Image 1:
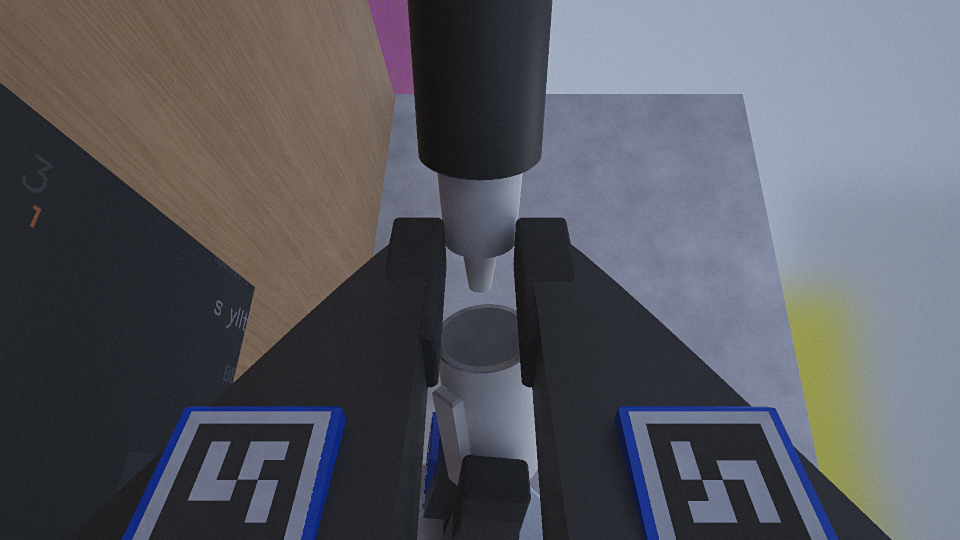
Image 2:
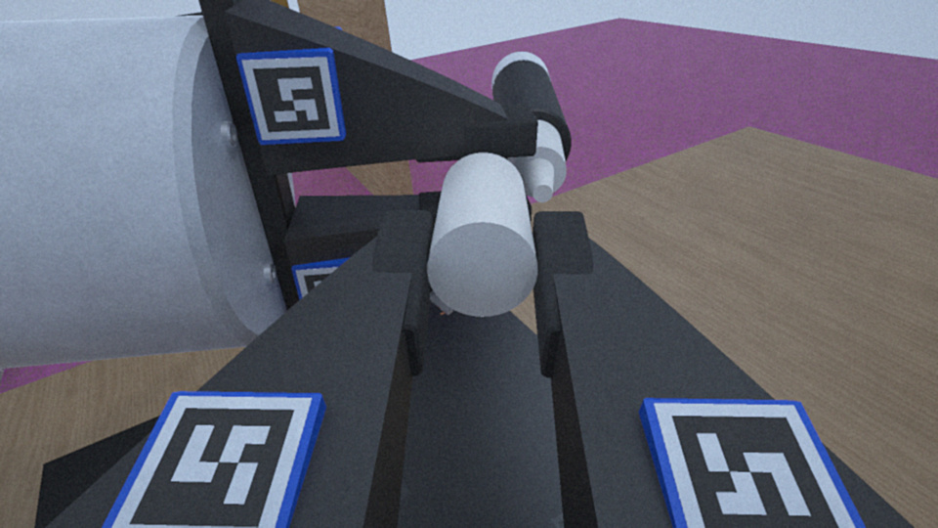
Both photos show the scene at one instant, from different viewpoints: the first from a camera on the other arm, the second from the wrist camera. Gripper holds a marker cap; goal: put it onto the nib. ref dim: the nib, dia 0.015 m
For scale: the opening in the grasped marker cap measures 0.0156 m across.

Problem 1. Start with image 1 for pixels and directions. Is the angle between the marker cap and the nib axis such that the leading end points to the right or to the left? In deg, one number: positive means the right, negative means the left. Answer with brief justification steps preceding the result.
Leading end at [484, 334]
30 mm back along its center line: [495, 441]
If it were straight, that would be at [483, 441]
The difference has a component of 12.0 px to the right
At about 4.73 px/mm, that's 12.0 / 4.73 = 2.5 mm
Its tail end leans asin(2.5 / 30) = 5° that way, so its leading end points to the left
So: -5
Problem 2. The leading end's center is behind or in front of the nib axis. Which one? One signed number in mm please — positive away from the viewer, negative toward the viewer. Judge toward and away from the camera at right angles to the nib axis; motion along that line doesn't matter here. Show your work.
Image 1: leading end at [484, 334], nib at [479, 286]
Image 2: leading end at [483, 192], nib at [542, 193]
Let g be the gap along the axis, d the offset away from image 1's camera, and s the offset to the right in image 1
s ≈ 0.9 mm
In image 1 it looks 8.7 mm out along the axis: 0.81 g - 0.59 d = 8.7
In image 2 it looks -12.9 mm across the axis (right is positive): 0.97 d + 0.24 s = -12.9
Solving: g = 0.9 mm, d = -13.5 mm
So: -13.5
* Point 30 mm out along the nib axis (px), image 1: [479, 390]
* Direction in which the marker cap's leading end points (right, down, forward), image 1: [-0.08, -0.82, -0.56]
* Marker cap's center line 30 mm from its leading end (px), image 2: [482, 258]
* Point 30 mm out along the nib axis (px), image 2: [558, 271]
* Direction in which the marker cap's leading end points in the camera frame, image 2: [0.03, -0.51, 0.86]
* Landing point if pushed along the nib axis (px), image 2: [483, 190]
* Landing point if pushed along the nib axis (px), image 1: [484, 331]
